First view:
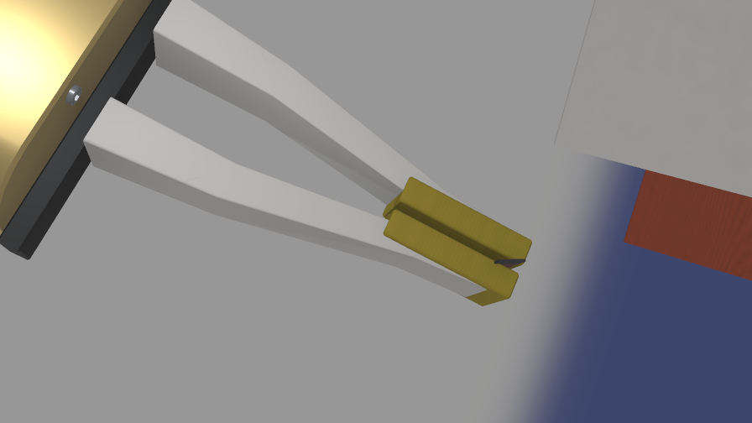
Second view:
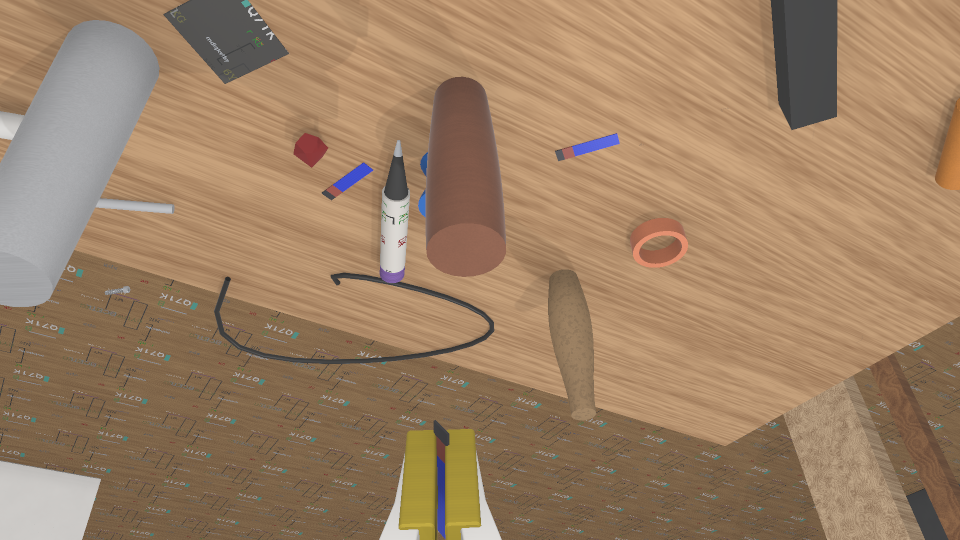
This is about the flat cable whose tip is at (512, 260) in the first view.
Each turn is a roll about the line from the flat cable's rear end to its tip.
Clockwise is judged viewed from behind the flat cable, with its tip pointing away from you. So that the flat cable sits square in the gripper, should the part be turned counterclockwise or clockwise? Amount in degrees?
Counterclockwise, 28 degrees
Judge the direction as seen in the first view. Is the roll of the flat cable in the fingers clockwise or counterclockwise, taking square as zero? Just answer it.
Counterclockwise
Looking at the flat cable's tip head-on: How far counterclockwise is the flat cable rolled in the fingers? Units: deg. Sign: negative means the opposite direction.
28
